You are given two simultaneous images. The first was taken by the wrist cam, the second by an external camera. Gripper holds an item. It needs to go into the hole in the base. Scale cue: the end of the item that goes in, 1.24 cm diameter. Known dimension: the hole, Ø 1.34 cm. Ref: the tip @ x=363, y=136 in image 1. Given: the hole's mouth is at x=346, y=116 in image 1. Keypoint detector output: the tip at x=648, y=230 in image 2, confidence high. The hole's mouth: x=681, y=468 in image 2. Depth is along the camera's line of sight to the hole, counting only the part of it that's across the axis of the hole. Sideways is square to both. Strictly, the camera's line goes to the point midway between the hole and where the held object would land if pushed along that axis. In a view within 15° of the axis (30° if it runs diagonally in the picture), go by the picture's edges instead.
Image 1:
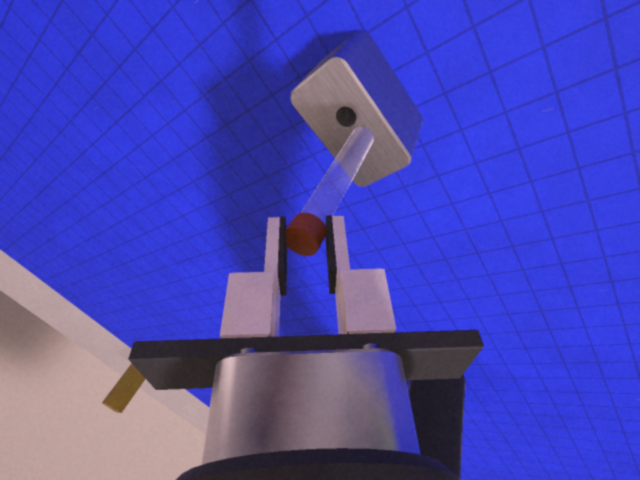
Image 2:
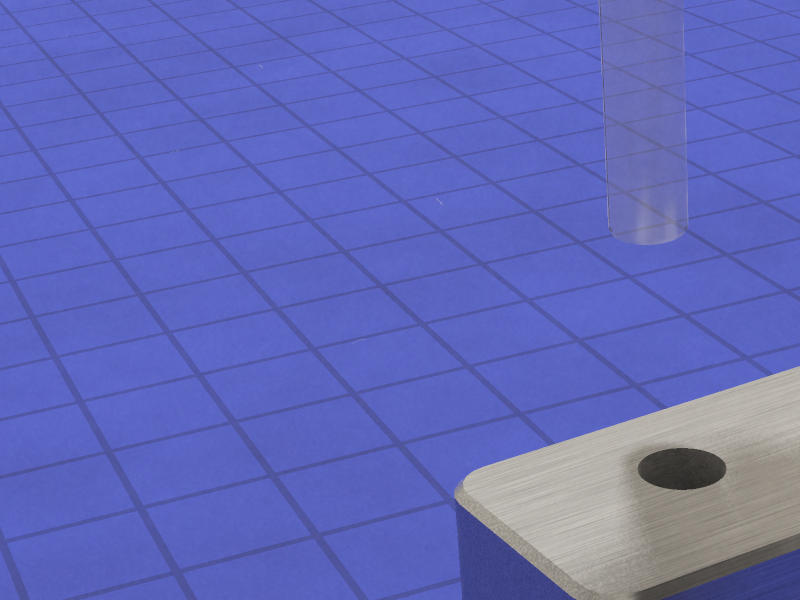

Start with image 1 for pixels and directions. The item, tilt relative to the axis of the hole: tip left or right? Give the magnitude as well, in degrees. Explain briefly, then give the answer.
Tip at x=363, y=136
50 mm back along its center line: x=332, y=188
If it were straight, that would be at x=335, y=189
The difference has a component of 3.0 px left
At about 2.22 px/mm, that's 3.0 / 2.22 = 1.4 mm
Its tail end leans asin(1.4 / 50) = 2° that way, so its tip points right
Answer: Right, 2°
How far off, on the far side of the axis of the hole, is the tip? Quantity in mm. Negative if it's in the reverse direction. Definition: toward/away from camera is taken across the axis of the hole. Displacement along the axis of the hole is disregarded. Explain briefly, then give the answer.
Image 1: tip at x=363, y=136, hole at x=346, y=116
Image 2: tip at x=648, y=230, hole at x=681, y=468
Let g be the gap along the axis, d the offset away from image 1's camera, and s the offset to the right in image 1
s ≈ 14.2 mm
In image 1 it looks 3.3 mm out along the axis: 0.5 g + 0.86 d - 0.05 s = 3.3
In image 2 it looks 36.7 mm out along the axis: 0.88 g - 0.24 d + 0.41 s = 36.7
Solving: g = 31.4 mm, d = -13.6 mm
Answer: -13.6
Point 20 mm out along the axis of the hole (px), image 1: x=336, y=132
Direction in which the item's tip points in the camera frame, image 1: [0.36, -0.66, 0.66]
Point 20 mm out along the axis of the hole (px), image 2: x=679, y=348
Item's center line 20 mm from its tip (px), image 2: x=644, y=108
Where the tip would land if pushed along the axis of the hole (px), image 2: x=653, y=412
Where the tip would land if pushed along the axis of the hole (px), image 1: x=376, y=111
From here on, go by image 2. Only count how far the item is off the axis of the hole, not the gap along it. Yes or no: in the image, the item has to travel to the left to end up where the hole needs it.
No
